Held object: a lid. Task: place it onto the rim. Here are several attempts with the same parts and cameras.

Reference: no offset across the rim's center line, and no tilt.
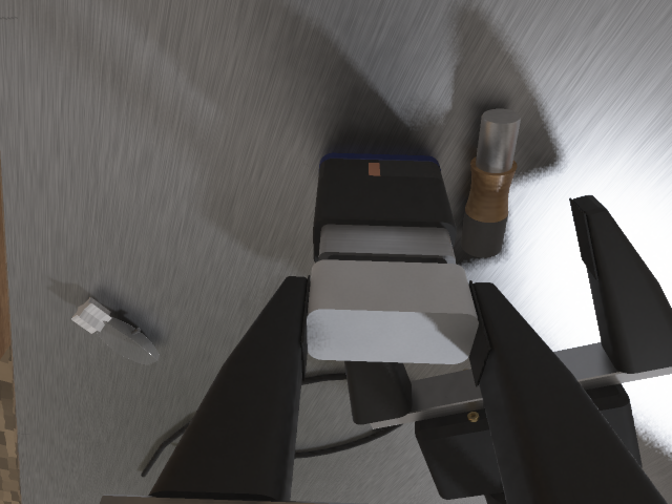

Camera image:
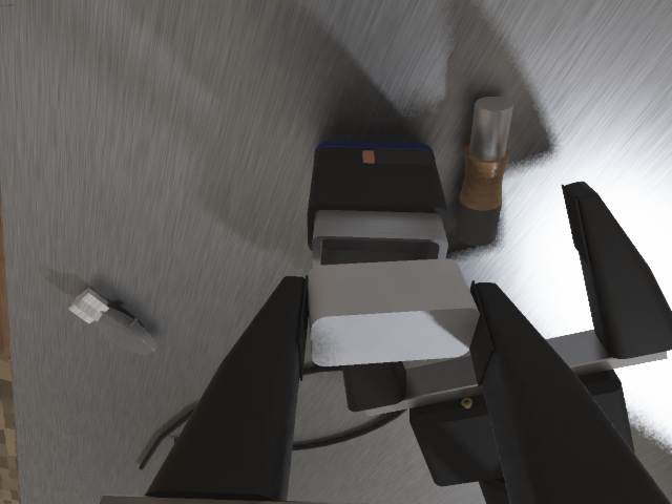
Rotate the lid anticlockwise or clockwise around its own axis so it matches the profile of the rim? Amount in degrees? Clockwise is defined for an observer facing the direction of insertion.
0 deg

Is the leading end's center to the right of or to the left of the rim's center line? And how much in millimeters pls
right, 0.6 mm

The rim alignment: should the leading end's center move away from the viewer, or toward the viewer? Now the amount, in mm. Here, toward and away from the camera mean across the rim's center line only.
toward, 3.2 mm
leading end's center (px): [382, 286]
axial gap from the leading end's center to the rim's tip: 10.8 mm

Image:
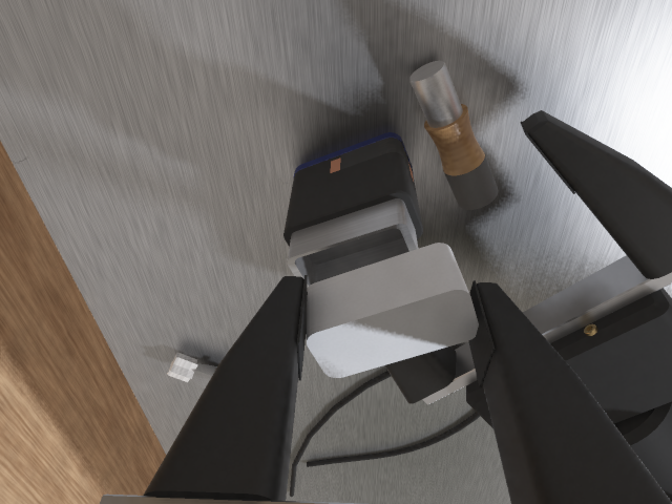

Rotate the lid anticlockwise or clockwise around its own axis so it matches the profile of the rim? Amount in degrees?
anticlockwise, 2 deg

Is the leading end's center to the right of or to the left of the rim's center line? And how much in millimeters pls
right, 10.4 mm

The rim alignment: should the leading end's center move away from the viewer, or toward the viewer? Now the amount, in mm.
away, 0.8 mm
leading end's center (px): [383, 287]
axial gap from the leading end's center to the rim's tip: 15.7 mm

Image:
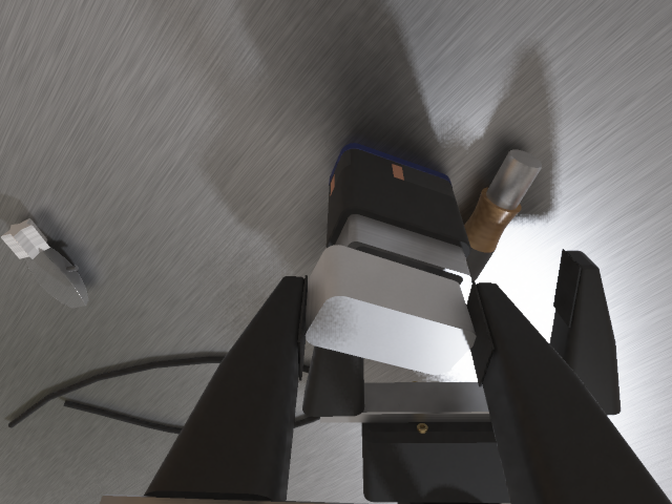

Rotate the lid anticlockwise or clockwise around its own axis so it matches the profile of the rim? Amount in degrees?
anticlockwise, 3 deg

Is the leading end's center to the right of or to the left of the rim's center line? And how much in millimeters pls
left, 6.5 mm

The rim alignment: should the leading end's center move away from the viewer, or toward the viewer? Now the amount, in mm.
away, 3.2 mm
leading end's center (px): [384, 286]
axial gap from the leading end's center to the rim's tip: 6.7 mm

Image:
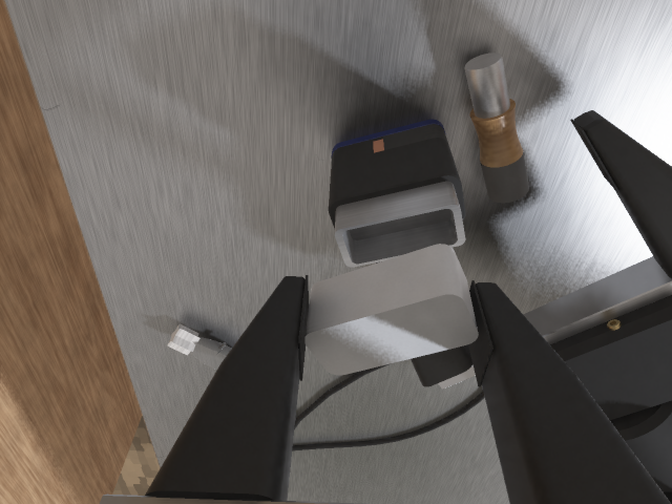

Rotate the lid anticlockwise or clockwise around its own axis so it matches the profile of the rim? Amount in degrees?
clockwise, 10 deg

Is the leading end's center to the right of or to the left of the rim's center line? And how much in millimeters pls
left, 6.1 mm

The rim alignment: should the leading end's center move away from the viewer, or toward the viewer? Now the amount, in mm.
toward, 2.1 mm
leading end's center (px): [387, 287]
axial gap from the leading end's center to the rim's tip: 23.7 mm

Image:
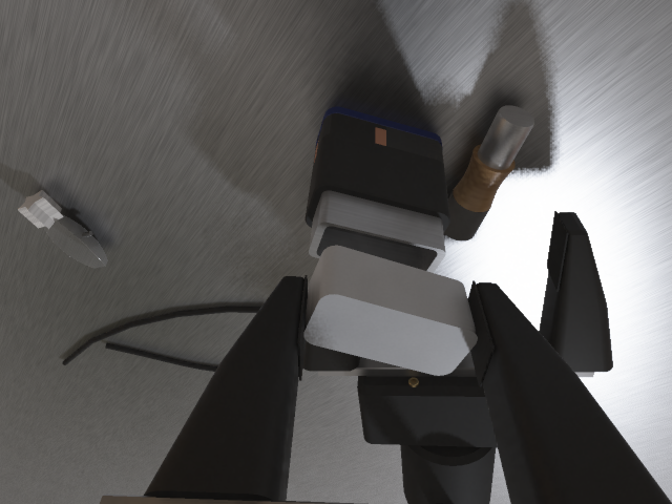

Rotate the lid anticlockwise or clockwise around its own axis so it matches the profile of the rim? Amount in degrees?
anticlockwise, 4 deg

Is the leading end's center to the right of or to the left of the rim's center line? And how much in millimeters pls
right, 3.6 mm

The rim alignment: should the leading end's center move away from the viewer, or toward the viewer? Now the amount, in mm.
toward, 1.4 mm
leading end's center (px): [386, 287]
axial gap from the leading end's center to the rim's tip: 13.8 mm

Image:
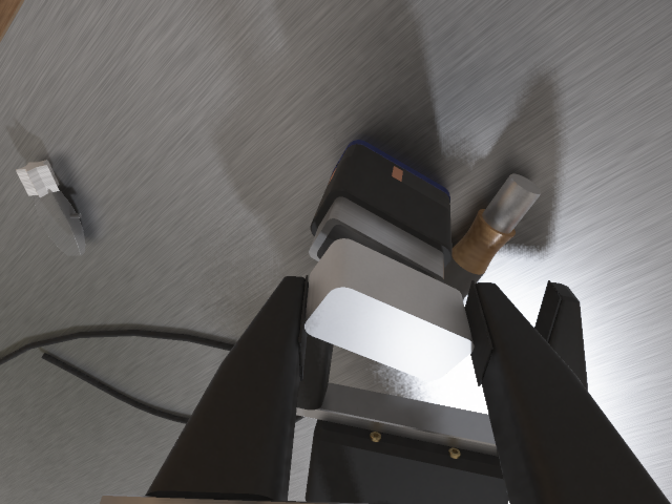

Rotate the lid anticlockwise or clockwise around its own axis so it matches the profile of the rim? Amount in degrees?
anticlockwise, 2 deg

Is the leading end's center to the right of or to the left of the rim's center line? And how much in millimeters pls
right, 4.7 mm

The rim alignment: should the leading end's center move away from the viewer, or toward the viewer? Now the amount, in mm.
toward, 1.6 mm
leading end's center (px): [386, 287]
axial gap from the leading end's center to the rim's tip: 8.2 mm
